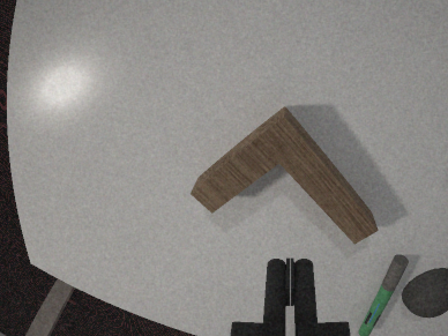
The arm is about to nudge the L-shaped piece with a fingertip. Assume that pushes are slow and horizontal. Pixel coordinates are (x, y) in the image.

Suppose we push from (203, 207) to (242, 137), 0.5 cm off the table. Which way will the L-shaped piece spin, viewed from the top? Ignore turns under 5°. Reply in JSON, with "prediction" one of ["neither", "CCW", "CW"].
{"prediction": "CW"}
